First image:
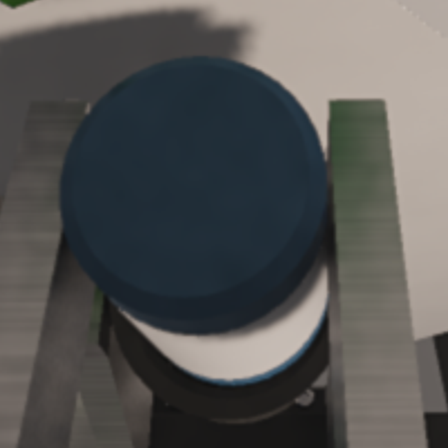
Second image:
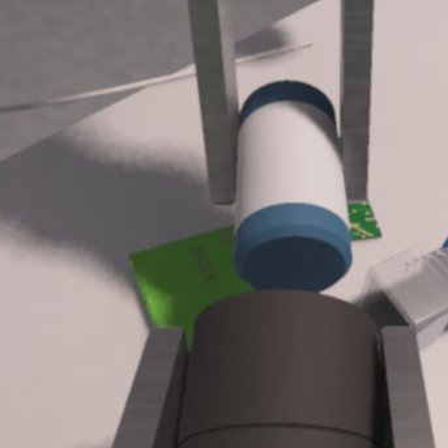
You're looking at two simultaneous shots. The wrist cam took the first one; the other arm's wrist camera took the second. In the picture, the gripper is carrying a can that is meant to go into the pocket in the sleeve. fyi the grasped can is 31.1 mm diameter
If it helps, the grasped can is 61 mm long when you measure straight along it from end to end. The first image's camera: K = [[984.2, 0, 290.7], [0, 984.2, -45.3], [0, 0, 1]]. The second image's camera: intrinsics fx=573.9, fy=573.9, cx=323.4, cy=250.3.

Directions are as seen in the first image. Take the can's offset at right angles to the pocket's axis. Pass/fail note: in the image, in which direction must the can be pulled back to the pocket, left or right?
Left
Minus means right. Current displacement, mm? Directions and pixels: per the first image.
-1.5 mm
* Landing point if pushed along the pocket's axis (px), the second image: [291, 330]
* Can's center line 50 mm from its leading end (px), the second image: [288, 139]
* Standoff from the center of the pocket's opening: 17.7 mm
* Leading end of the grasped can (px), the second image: [293, 268]
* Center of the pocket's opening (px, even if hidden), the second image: [286, 334]
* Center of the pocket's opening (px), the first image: [231, 286]
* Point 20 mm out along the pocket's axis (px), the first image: [227, 270]
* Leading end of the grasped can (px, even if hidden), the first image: [236, 285]
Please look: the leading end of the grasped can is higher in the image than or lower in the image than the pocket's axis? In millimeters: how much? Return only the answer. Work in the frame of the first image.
Lower, 2.2 mm
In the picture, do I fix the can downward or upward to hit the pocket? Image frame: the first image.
Fix it upward in the picture.
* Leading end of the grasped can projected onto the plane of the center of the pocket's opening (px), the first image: [238, 298]
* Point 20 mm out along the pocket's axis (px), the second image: [288, 265]
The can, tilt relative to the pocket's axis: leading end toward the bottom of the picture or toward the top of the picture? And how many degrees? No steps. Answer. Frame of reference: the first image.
Down, 4°
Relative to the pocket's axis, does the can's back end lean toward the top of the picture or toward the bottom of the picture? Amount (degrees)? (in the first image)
Up, 4°
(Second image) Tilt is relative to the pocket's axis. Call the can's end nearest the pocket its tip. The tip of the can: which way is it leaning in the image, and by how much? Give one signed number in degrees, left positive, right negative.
-3°
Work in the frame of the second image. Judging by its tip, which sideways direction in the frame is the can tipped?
Right
